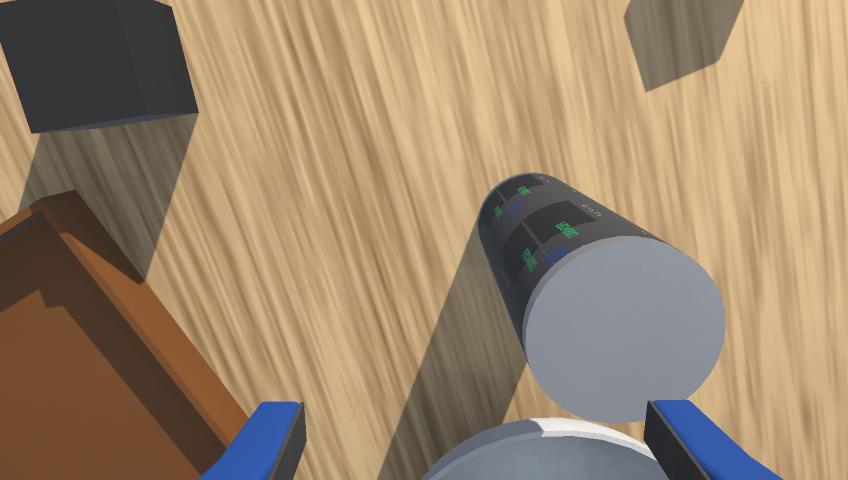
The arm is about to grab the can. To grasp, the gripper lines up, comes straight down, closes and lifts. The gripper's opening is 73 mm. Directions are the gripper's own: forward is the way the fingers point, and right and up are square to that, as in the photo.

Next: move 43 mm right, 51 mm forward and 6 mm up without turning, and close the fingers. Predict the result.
It's held firmly, and lifts cleanly.

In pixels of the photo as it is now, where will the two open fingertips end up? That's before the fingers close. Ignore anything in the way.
(482, 304) and (720, 303)
